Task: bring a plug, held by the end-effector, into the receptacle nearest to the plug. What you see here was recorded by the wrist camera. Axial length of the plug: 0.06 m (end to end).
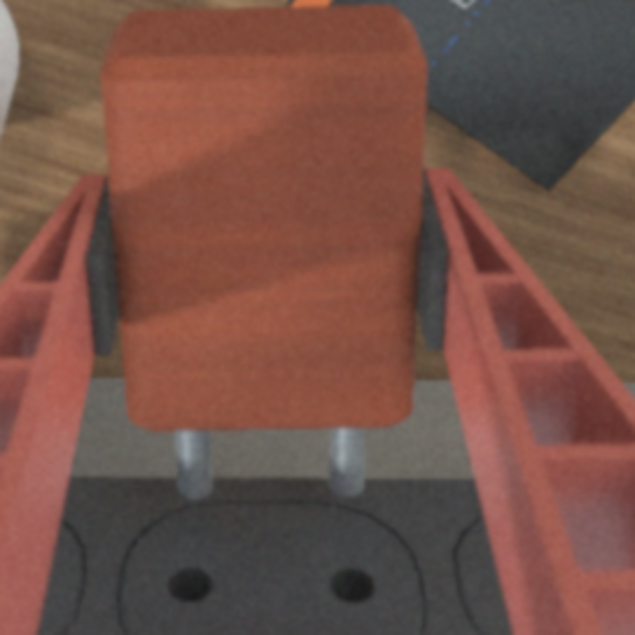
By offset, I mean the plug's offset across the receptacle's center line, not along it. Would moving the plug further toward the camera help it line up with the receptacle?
Yes

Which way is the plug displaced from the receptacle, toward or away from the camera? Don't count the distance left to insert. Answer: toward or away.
away

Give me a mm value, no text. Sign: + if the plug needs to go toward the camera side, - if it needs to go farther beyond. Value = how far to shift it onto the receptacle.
13

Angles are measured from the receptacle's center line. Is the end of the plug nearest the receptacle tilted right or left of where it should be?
right
